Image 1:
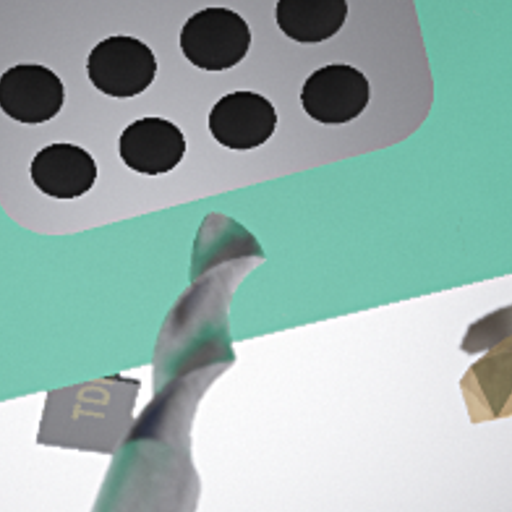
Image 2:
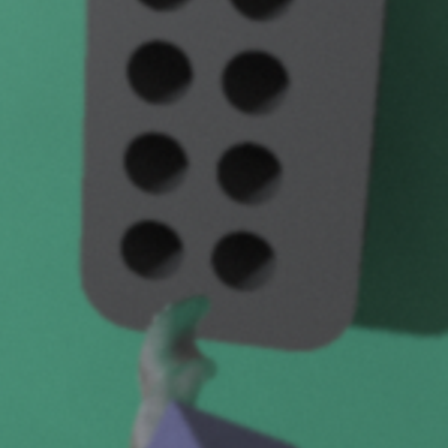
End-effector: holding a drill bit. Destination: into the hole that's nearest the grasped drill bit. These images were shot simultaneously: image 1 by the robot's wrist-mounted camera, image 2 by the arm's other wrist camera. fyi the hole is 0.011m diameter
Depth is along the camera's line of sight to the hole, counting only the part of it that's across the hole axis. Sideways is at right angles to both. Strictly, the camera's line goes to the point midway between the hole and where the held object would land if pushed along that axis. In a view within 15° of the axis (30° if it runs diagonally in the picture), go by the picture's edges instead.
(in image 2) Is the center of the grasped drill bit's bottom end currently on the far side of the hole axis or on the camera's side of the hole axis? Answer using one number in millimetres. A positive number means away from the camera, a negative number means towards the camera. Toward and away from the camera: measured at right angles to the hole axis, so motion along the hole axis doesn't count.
-0.1
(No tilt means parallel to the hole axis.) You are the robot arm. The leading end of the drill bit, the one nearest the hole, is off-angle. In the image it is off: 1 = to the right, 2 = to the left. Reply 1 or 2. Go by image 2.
2
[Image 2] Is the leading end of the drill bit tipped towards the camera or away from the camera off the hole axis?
away
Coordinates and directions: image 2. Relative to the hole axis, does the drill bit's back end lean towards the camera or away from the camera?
towards
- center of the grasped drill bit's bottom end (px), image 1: [233, 236]
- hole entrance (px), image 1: [215, 39]
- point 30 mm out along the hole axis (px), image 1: [225, 138]
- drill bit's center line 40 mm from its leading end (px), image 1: [169, 434]
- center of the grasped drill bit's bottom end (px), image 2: [180, 317]
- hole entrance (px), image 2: [249, 174]
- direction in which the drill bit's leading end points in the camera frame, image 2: [-0.02, -0.13, 0.99]
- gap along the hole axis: 51.6 mm
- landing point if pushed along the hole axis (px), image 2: [243, 170]
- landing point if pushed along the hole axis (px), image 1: [214, 45]
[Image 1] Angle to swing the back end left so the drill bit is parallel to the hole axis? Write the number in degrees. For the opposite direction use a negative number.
-11
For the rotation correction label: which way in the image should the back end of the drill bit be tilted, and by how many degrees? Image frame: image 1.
Right, 11°
